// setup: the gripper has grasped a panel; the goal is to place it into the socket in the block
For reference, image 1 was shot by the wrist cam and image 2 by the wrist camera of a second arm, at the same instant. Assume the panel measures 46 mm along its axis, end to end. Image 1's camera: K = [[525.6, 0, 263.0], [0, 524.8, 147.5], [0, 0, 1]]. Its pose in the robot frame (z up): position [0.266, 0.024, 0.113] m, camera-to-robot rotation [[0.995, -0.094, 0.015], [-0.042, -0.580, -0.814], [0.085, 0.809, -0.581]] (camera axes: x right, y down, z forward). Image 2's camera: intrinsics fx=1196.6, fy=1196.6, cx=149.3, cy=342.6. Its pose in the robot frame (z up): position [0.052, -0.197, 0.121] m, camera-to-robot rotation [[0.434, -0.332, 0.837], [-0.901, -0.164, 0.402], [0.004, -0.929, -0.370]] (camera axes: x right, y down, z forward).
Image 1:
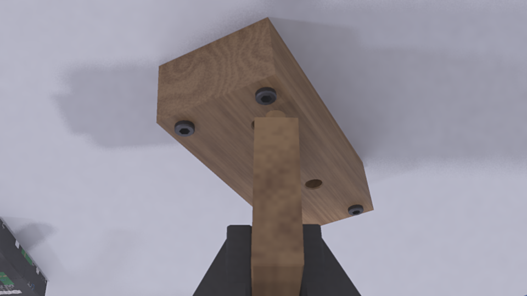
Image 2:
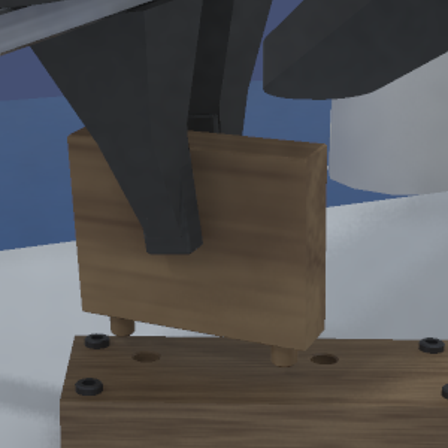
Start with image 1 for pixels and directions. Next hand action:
Swing the panel's tail end 5 deg right, pivoting on its leading end. Turn it 27 deg counterclockwise, as seen from its tail end. Shift the panel 5 mm right and 6 mm away from the camera. Then slide it straight in.
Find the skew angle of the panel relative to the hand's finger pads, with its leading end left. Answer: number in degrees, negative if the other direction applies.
-1
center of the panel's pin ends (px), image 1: (273, 156)
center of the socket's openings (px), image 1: (290, 157)
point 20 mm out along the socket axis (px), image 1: (298, 214)
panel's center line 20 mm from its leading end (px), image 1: (274, 216)
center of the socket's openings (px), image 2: (234, 357)
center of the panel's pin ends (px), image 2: (201, 347)
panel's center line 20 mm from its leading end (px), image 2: (197, 260)
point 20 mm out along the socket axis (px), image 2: (237, 269)
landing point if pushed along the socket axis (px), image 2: (200, 361)
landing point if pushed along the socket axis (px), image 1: (272, 148)
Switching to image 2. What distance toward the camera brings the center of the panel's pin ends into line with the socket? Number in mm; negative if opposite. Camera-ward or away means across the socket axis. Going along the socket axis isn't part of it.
-3
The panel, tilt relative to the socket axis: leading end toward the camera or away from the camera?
away
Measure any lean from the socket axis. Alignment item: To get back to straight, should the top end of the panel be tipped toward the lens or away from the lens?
The top end should be tipped 4° away from the lens.
